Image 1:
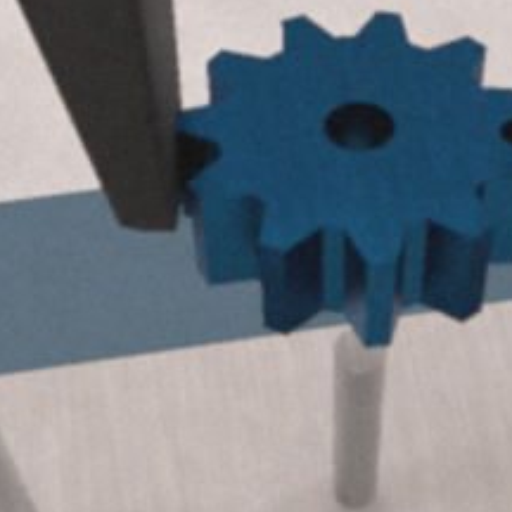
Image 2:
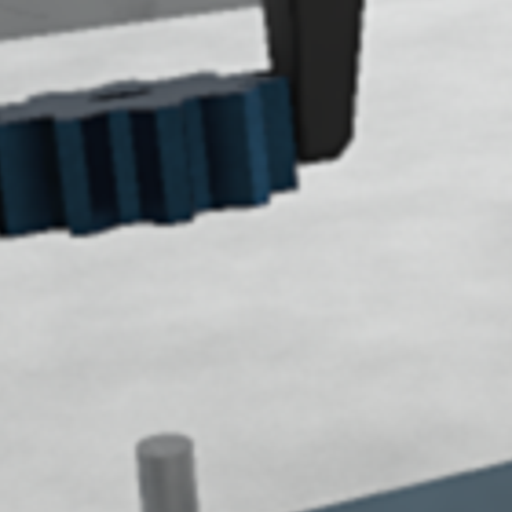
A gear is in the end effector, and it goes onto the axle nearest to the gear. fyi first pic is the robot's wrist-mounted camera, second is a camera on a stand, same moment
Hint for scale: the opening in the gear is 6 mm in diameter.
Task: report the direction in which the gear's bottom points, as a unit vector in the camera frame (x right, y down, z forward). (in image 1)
[-0.02, 0.60, 0.80]

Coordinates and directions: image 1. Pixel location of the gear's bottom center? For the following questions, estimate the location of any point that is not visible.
(357, 213)

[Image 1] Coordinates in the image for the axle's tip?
(360, 350)

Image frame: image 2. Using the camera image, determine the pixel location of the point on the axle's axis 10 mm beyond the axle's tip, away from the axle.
(154, 347)

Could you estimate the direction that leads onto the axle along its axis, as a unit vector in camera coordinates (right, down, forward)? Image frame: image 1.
[-0.02, 0.47, 0.88]

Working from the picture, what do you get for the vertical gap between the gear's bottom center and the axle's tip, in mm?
23.8

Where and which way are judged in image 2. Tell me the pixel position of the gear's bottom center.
(132, 207)

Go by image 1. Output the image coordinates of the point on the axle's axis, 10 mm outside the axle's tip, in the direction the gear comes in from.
(362, 298)

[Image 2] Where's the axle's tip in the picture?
(164, 444)

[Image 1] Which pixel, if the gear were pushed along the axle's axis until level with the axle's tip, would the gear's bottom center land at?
(352, 348)

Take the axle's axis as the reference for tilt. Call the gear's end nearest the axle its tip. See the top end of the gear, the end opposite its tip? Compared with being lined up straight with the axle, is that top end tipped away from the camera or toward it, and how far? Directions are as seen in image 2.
Away from the camera, 9 degrees.

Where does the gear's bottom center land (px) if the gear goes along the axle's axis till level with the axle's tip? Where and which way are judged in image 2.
(155, 445)

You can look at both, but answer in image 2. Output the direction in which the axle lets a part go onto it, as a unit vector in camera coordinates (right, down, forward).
[0.12, 0.91, 0.41]

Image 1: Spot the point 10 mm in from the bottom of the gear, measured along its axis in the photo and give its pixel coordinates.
(359, 128)

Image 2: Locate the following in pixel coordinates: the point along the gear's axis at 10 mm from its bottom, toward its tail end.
(119, 97)
